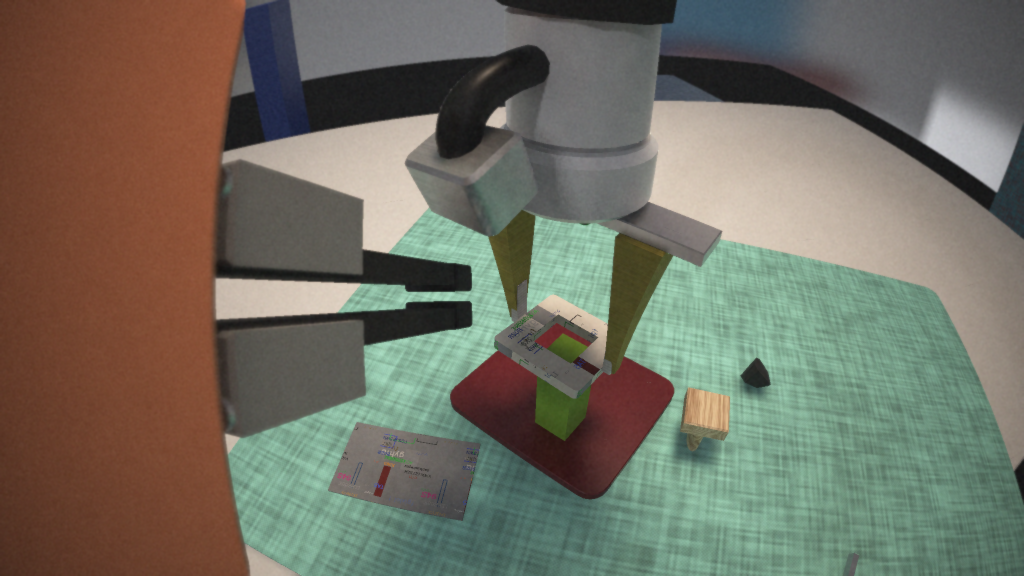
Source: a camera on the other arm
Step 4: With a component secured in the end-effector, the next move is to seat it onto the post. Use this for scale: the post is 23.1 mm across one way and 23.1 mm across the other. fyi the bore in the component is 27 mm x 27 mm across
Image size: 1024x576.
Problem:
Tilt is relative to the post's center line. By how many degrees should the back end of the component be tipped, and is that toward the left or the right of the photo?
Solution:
5°, toward the left.
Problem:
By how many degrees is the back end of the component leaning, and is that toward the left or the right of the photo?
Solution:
5°, toward the right.
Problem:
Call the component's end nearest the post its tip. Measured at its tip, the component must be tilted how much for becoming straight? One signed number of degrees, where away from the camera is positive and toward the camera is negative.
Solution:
+3°
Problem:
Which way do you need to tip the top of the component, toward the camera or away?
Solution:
toward
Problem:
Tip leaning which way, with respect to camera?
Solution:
Toward the camera.
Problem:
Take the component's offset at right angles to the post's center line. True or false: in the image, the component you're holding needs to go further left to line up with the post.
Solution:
False
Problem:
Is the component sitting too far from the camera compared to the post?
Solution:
Yes
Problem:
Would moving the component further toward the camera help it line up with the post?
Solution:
Yes
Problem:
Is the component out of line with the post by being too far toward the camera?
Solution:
No
